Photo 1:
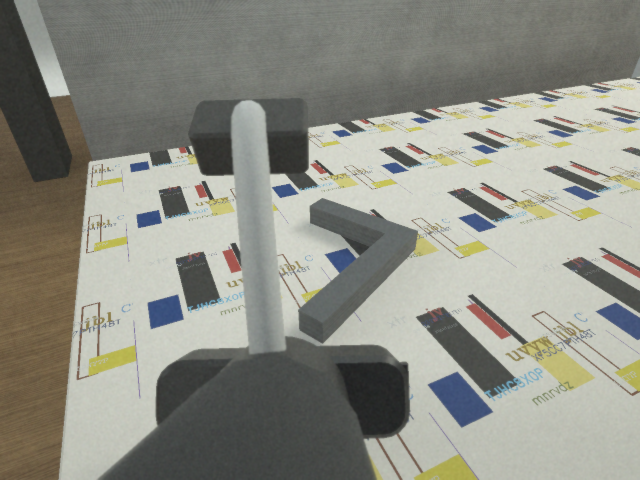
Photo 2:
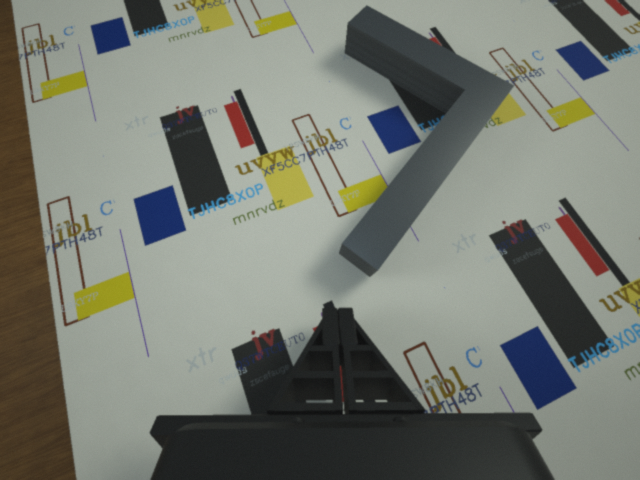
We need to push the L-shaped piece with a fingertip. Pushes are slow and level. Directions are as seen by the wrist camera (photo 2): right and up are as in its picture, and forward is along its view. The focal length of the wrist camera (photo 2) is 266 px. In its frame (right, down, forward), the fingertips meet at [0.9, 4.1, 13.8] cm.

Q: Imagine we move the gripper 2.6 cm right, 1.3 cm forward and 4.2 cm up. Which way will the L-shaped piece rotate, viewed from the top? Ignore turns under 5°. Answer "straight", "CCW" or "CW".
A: straight

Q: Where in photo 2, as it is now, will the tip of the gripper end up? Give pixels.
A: [382, 237]

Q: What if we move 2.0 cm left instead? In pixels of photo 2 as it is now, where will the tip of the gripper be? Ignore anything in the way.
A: [298, 318]
